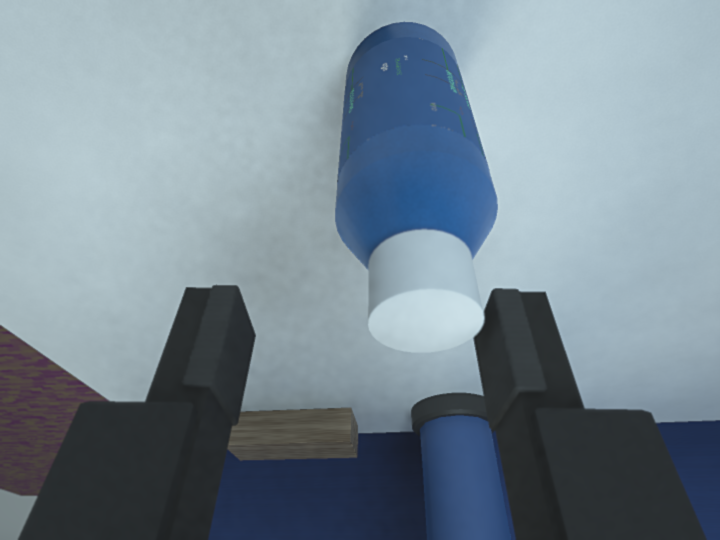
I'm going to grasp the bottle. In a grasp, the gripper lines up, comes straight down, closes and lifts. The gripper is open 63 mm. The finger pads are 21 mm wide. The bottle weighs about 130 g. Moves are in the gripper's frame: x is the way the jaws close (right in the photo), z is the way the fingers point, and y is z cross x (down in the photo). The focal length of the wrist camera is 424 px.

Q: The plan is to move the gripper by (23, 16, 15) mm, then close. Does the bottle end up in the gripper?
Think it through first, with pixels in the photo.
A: Open fingertips: (337, 302) and (534, 304)
Their height above the table: 101 mm
Way in: clear.
The fingers overlap it by 23 mm from their tips.
They meet a corner or a slope.
That's too steep for friction to hold.
Answer: No.
